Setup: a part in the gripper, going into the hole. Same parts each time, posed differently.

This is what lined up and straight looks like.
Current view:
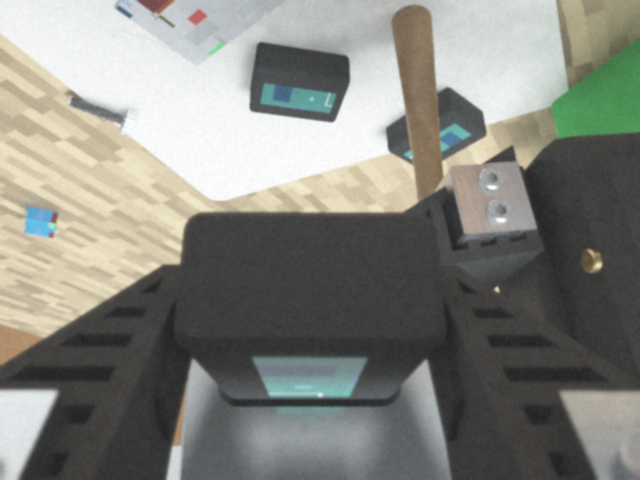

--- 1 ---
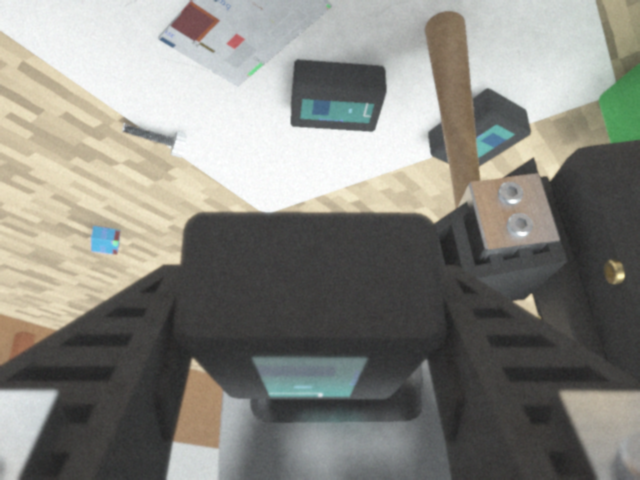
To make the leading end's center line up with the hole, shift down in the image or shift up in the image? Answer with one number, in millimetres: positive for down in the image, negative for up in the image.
2.2

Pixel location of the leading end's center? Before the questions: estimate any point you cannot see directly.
(309, 351)

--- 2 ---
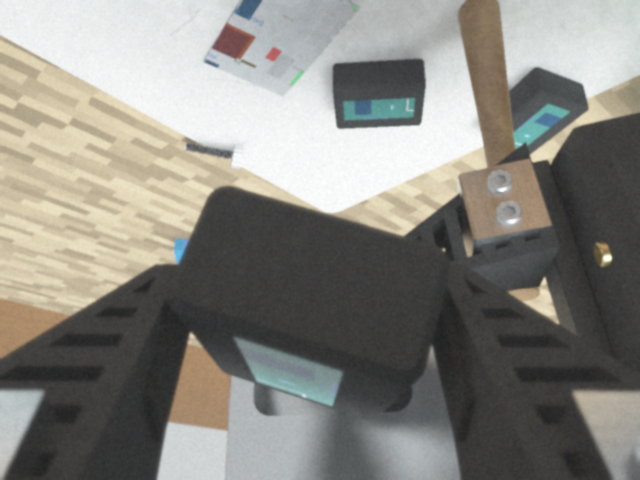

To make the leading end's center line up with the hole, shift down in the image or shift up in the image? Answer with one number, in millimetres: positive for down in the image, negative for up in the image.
0.0

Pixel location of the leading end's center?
(309, 351)

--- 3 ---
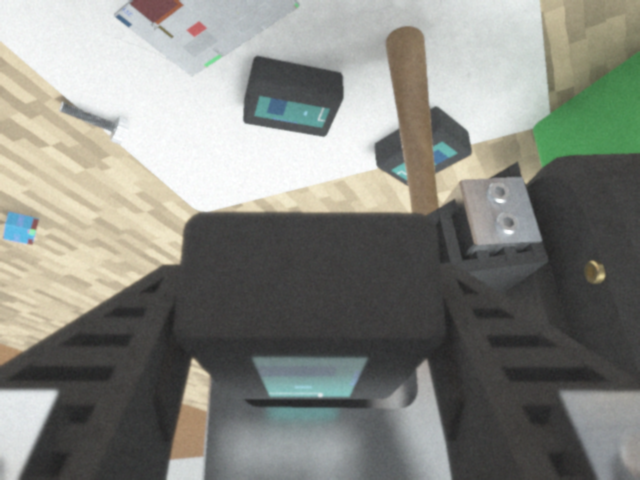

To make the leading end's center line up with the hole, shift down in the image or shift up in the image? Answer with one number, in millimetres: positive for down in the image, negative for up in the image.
-0.2

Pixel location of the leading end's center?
(309, 351)

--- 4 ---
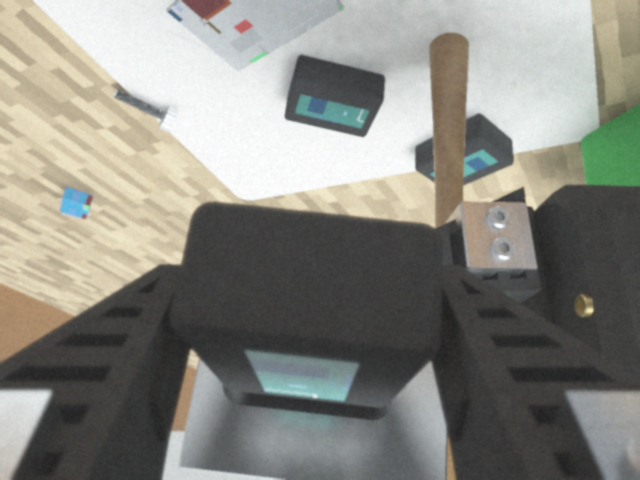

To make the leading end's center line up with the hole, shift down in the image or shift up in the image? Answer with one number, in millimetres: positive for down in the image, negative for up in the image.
0.0

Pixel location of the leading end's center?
(310, 352)

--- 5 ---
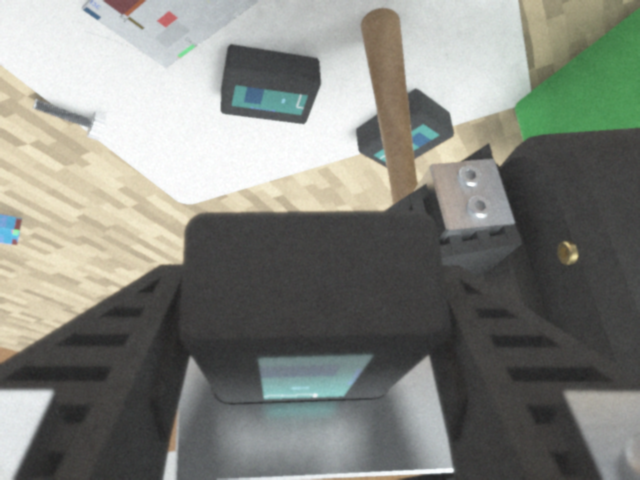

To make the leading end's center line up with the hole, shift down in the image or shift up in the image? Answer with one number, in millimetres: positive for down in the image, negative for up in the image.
-1.3

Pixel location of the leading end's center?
(301, 353)

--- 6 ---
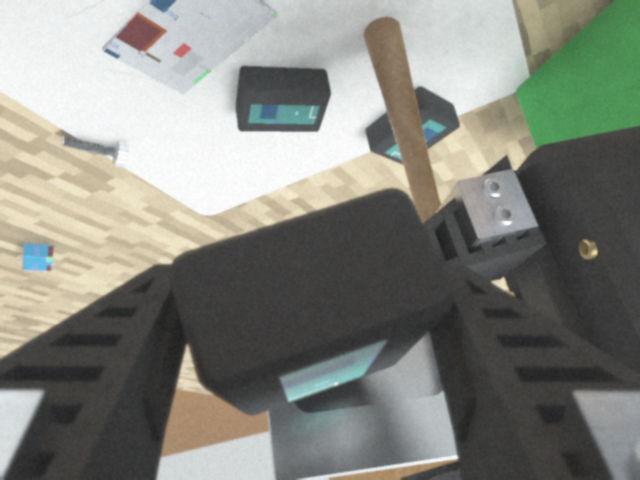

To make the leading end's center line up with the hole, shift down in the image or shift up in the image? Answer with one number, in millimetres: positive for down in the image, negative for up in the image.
-1.2

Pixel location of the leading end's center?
(309, 346)

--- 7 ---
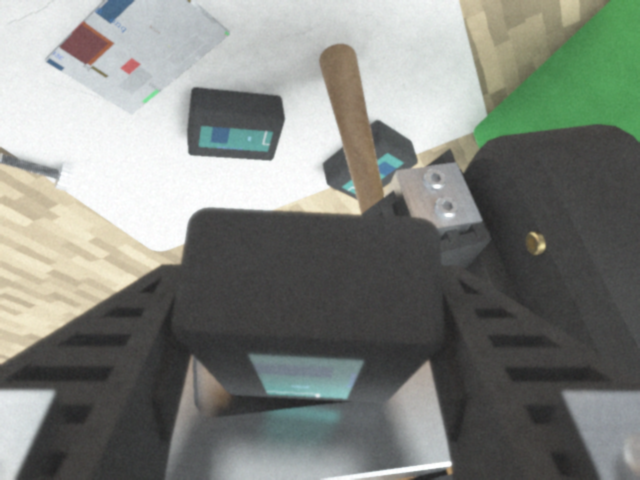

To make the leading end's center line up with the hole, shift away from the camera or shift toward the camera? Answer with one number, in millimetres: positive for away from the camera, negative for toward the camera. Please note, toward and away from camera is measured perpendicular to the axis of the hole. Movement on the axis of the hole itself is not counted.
-0.9

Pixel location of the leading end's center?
(310, 351)
